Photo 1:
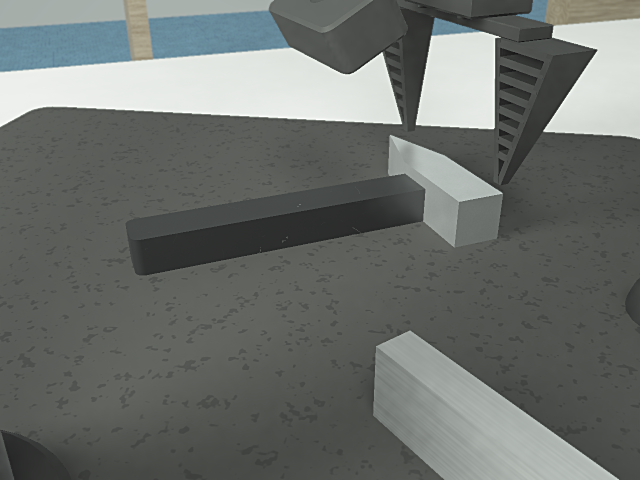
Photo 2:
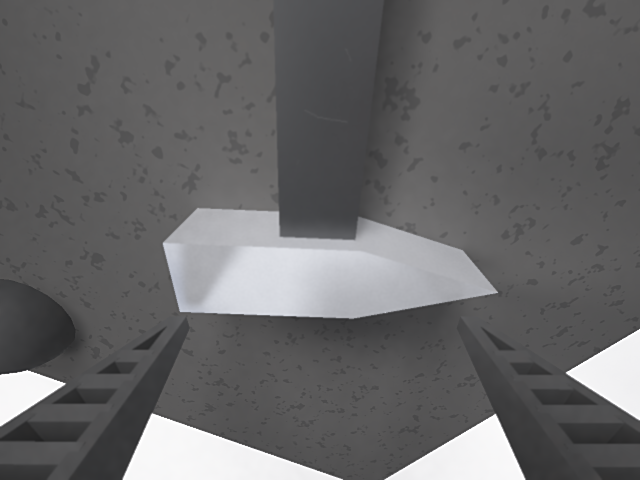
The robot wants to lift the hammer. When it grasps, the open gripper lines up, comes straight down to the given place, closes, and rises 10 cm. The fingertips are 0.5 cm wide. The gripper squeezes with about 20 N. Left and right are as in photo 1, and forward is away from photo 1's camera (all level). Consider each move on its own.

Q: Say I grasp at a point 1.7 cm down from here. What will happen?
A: A finger hits the hammer on the way in.

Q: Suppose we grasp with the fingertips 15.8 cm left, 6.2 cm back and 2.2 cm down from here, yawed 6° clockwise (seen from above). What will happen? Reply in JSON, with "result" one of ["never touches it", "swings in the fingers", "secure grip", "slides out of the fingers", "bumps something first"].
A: {"result": "swings in the fingers"}

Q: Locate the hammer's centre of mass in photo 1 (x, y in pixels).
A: (424, 193)

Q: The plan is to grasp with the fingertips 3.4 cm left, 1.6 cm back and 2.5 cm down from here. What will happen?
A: It's held firmly, and lifts cleanly.

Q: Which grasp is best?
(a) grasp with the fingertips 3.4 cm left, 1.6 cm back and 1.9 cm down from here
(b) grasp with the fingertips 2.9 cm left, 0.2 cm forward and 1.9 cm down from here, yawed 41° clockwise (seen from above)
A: (a)

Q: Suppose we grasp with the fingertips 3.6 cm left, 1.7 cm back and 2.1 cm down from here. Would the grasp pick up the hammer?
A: Yes
